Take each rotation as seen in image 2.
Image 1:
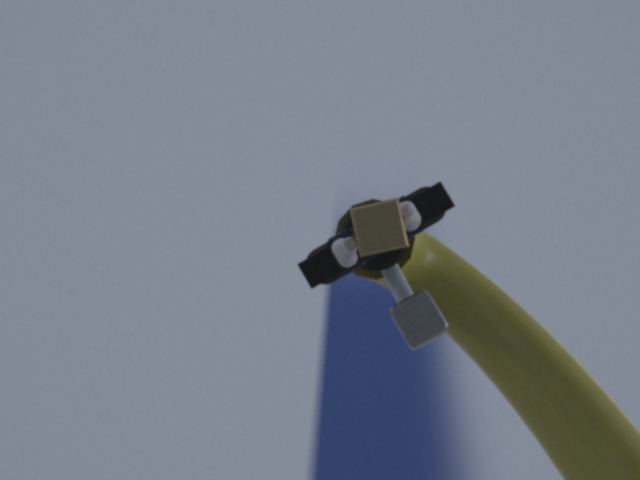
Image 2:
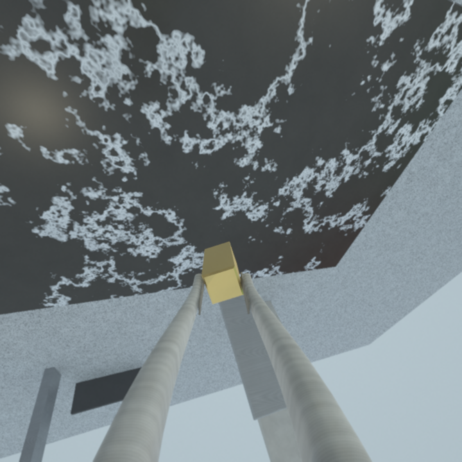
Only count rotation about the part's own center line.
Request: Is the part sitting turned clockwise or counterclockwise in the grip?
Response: counterclockwise
